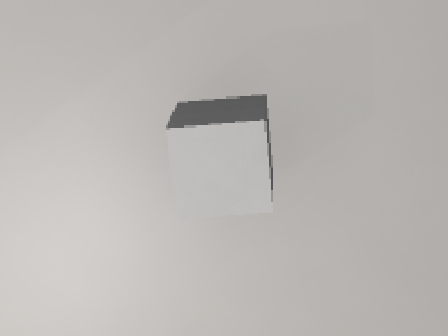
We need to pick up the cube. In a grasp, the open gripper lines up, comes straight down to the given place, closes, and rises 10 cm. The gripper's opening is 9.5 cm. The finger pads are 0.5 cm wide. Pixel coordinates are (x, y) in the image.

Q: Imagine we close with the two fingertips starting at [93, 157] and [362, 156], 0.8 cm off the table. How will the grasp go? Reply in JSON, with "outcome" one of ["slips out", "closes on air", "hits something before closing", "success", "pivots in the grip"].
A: {"outcome": "success"}
